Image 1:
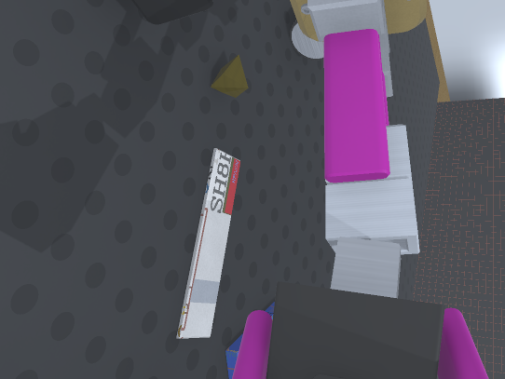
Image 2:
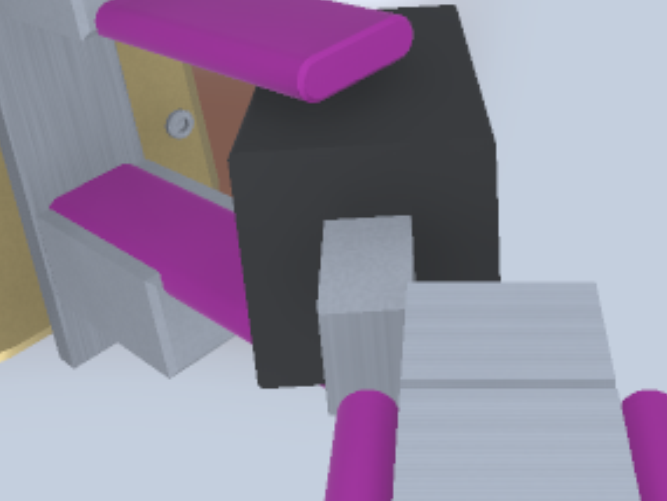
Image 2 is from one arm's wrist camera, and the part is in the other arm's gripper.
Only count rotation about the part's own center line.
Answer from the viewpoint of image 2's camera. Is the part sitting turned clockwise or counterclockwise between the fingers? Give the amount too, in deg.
8 degrees clockwise
